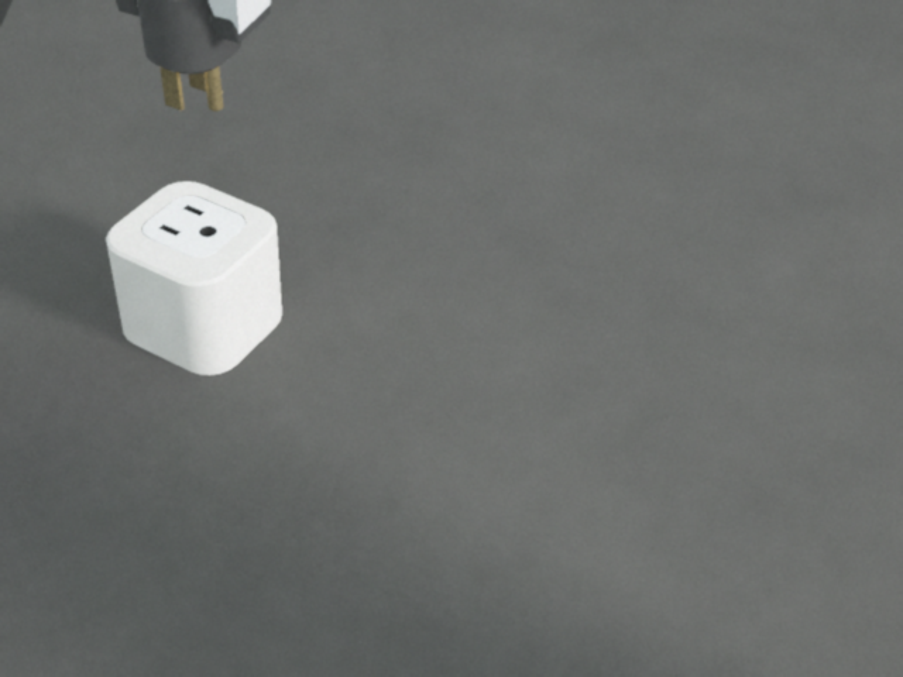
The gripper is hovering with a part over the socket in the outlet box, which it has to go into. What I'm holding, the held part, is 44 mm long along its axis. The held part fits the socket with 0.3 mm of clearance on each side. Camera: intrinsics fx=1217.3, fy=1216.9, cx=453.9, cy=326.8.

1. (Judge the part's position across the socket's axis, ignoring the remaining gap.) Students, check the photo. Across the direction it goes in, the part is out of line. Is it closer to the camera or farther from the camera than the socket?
Farther
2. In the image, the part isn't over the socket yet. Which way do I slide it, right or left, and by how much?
Left, 6.5 mm
